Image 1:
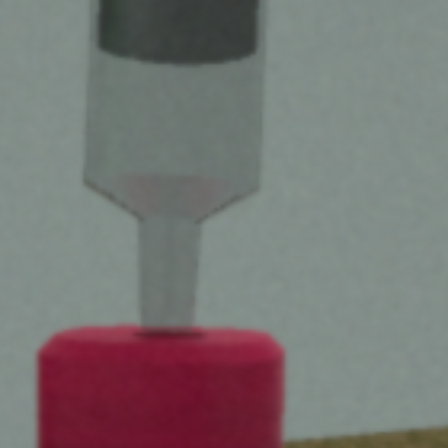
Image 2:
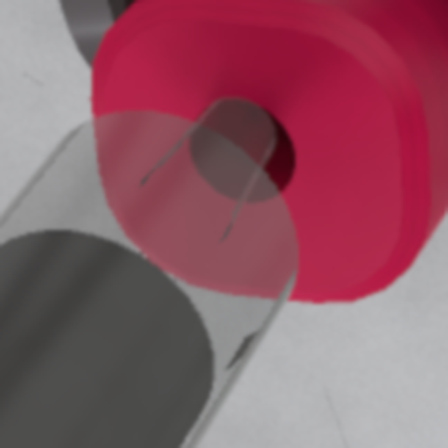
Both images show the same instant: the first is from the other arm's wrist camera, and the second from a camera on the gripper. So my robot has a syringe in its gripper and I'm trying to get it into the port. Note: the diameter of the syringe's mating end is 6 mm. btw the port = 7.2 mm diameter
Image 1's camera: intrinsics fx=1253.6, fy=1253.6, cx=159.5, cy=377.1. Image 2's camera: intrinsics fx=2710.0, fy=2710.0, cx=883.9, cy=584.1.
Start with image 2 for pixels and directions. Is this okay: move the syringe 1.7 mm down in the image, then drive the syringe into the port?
Not yet. Tilt the syringe's back end 6° up in the image, pivoting on its tip. Then make that move, and slide it straight in.
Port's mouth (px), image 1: [169, 334]
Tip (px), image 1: [166, 332]
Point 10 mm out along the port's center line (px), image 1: [171, 227]
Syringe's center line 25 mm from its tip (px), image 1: [176, 60]
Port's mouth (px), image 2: [242, 151]
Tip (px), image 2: [239, 130]
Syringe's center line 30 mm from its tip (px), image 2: [64, 378]
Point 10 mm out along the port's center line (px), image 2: [189, 212]
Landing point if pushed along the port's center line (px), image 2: [241, 127]
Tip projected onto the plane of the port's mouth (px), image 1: [166, 336]

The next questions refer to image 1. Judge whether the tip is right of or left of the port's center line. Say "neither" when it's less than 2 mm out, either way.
neither

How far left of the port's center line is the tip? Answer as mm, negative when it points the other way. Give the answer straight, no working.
+0.4
